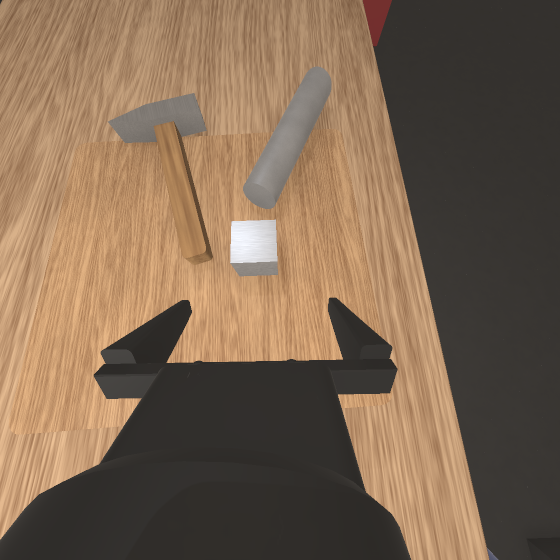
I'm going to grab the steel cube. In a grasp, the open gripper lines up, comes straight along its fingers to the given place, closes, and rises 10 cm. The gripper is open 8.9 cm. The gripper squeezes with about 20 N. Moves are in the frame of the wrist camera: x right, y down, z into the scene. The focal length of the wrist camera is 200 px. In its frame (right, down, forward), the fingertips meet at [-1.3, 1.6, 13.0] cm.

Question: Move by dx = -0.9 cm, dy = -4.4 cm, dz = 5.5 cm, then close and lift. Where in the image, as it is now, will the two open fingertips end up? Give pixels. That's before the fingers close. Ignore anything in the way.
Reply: [207, 250] and [304, 248]

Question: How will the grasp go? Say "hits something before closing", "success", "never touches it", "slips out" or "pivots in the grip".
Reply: success
